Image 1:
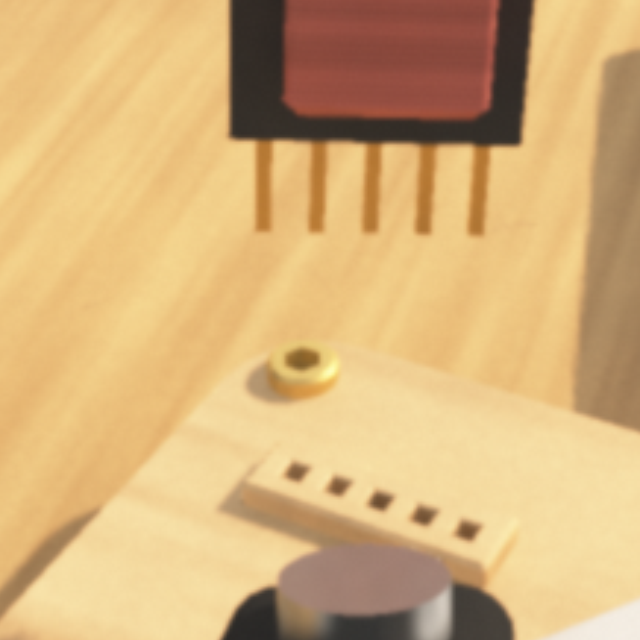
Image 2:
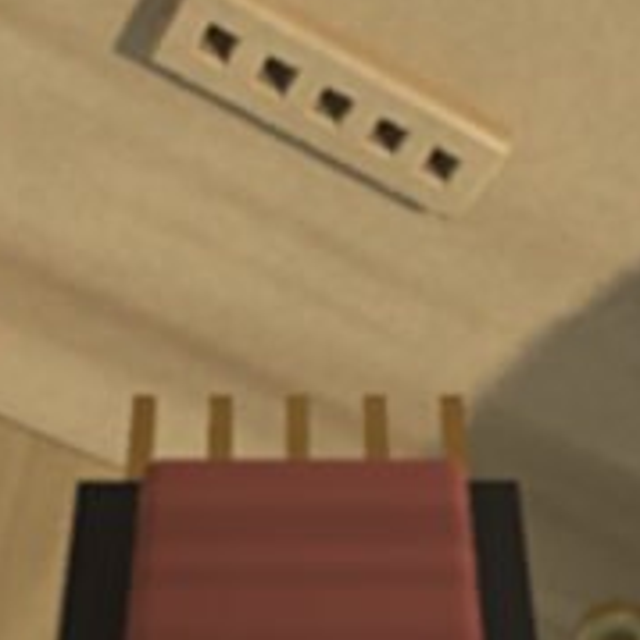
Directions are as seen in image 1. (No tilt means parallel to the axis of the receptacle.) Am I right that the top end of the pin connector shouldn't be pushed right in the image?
Yes
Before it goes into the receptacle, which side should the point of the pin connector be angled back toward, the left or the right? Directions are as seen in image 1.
It should be angled back toward the right.
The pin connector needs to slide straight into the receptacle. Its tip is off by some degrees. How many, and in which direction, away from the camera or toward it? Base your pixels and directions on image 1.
4 degrees, toward the camera.
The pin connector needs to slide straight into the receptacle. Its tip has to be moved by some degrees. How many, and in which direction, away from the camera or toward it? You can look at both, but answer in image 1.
4 degrees, away from the camera.
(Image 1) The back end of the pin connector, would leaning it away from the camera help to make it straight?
No
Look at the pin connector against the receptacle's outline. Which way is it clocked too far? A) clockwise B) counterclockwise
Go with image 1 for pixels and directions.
B
